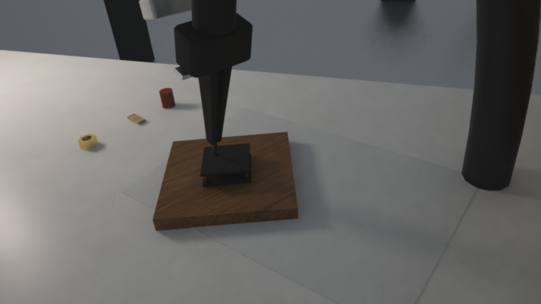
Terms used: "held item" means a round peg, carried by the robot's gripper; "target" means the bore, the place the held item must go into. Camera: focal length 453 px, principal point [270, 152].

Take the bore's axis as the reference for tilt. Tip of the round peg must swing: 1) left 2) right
2
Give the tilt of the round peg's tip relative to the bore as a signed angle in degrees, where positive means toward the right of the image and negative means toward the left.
-7°
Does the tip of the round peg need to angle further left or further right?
Further right
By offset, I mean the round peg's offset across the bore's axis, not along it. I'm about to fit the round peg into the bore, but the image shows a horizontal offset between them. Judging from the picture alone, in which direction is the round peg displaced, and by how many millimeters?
Left, 2.6 mm.
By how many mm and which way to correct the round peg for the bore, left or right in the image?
2.6 mm right
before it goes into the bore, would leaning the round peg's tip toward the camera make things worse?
no
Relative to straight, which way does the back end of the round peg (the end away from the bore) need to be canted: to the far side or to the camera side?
Far side
